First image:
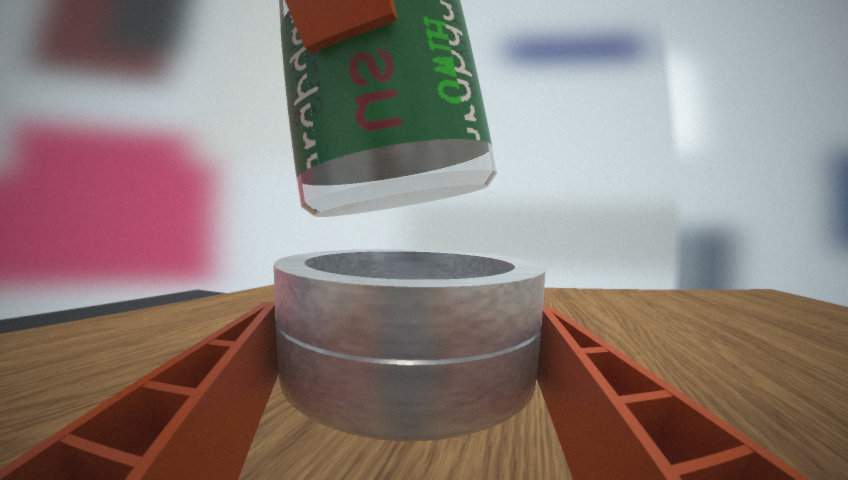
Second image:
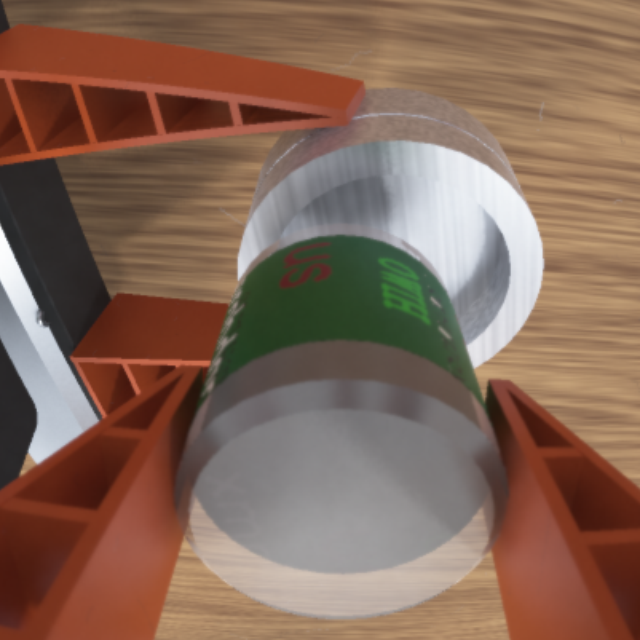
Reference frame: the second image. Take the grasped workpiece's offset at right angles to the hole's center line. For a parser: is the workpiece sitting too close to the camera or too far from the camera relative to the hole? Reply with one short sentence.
It is too close to the camera.
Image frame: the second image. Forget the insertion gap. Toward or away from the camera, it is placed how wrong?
Too much toward the camera
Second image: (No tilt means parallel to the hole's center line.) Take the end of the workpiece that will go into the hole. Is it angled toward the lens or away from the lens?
Away from the lens
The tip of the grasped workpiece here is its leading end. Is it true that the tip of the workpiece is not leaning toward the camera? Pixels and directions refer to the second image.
Yes
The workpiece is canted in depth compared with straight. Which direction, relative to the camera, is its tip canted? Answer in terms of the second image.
Away from the camera
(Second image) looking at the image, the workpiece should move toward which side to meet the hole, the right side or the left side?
the right side
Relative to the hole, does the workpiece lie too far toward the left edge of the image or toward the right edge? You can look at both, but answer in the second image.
It lies too far toward the left edge.
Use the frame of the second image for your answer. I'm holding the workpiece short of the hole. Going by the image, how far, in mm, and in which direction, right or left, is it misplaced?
8.8 mm, left
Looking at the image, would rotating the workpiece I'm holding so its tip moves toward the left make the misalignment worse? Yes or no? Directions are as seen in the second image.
Yes
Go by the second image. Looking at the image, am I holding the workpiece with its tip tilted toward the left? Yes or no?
Yes
